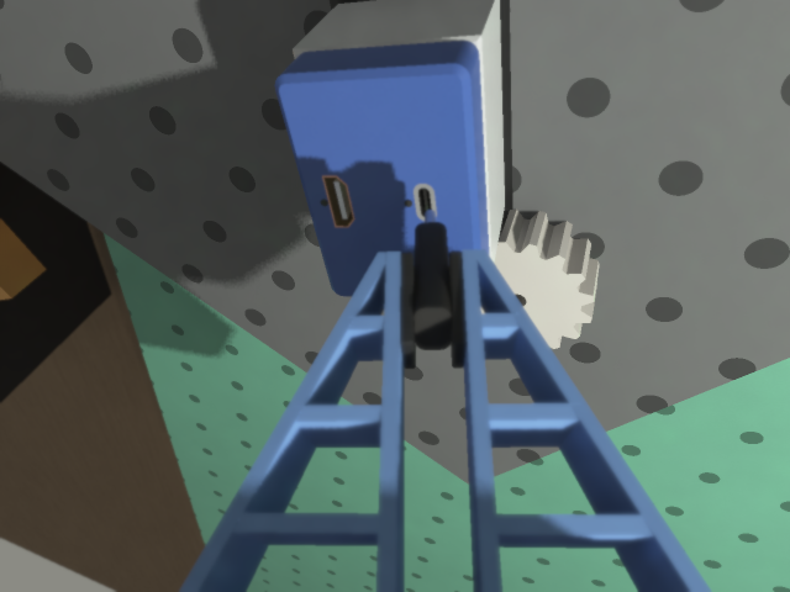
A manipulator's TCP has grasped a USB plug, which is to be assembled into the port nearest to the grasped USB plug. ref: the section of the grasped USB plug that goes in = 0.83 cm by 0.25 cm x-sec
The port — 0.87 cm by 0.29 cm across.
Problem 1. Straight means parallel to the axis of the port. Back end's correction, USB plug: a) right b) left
b

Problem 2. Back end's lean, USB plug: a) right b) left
a

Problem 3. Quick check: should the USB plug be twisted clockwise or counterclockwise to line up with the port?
counterclockwise

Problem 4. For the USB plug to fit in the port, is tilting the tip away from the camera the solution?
No

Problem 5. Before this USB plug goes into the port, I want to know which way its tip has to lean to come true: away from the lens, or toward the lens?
Toward the lens

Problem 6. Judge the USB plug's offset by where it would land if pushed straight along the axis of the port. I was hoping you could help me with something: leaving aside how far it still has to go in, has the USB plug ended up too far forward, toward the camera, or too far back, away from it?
forward

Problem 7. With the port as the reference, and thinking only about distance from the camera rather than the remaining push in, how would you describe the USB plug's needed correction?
Further from the camera

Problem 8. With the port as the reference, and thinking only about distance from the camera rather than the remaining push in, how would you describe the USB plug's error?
Closer to the camera than the target

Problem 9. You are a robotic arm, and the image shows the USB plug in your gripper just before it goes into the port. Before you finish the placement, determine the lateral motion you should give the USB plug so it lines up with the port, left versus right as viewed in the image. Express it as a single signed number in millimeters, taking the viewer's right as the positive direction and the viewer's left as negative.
-2.9 mm

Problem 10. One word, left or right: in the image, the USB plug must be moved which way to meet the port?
left

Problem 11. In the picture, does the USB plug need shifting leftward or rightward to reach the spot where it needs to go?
It needs shifting leftward.
